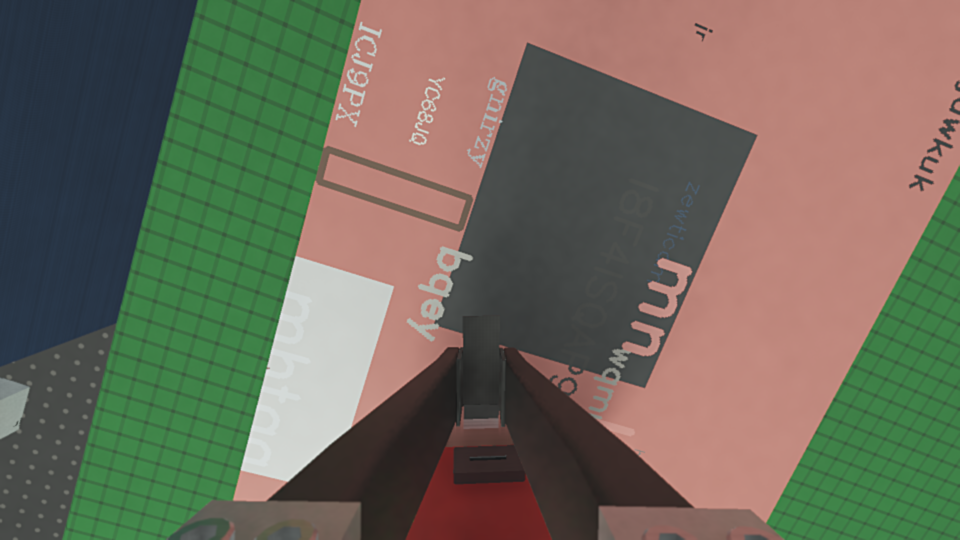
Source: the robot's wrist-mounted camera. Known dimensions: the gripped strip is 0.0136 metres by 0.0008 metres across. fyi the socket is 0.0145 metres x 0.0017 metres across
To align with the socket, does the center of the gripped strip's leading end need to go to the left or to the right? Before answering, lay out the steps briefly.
Leading end at (480, 427), socket at (488, 458)
Gap along the axis ≈ 16.2 mm
Pushed straight in, it lands at (480, 464)
Its miss has a component of 7.4 px to the left
Scale that way ≈ 2.5 px/mm
Offset = 7.4 / 2.5 = 3.0 mm
Final answer: right

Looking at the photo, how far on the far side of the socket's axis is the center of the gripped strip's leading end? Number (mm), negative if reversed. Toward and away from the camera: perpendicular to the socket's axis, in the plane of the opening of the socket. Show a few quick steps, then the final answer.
Leading end at (480, 427), socket at (488, 458)
Gap along the axis ≈ 16.2 mm
Pushed straight in, it lands at (480, 464)
Its miss has a component of 6.5 px nearer to the camera
Scale that way ≈ 1.72 px/mm
Offset = 6.5 / 1.72 = 3.8 mm
Final answer: -3.8

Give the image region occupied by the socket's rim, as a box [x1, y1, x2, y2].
[470, 456, 506, 460]

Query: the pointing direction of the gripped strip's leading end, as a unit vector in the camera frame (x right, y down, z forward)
[0.00, 0.98, 0.19]

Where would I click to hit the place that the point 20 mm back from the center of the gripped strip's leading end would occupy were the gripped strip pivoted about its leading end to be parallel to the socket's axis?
(481, 379)
